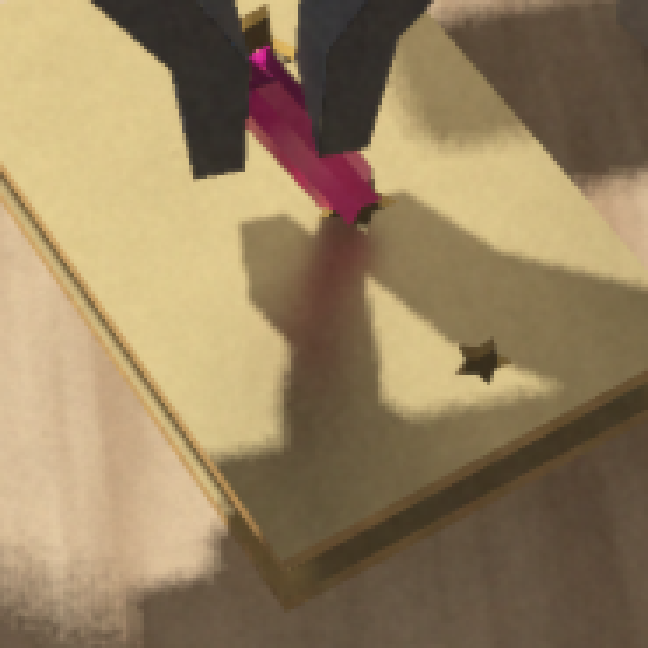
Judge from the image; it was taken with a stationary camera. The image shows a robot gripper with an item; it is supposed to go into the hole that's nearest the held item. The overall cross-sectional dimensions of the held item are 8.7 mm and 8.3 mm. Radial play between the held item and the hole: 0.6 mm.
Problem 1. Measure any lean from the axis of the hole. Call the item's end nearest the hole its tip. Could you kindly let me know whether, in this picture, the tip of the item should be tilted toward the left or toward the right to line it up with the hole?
The tip should be tilted toward the left.
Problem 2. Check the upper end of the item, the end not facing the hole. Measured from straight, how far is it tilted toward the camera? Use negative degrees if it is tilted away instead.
11°
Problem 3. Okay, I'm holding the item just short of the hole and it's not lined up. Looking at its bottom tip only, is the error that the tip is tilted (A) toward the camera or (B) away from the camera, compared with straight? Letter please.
B
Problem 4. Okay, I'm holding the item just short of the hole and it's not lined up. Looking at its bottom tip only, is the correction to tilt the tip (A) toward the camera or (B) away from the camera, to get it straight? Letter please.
A
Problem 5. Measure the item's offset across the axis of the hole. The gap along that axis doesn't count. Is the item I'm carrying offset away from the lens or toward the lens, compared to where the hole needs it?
It's offset toward the lens.
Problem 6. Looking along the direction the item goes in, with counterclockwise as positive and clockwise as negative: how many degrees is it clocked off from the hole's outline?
-18°
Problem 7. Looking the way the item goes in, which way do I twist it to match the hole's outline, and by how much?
Counterclockwise, 18°
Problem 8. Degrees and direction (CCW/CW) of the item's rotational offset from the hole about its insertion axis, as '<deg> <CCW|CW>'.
18 CW
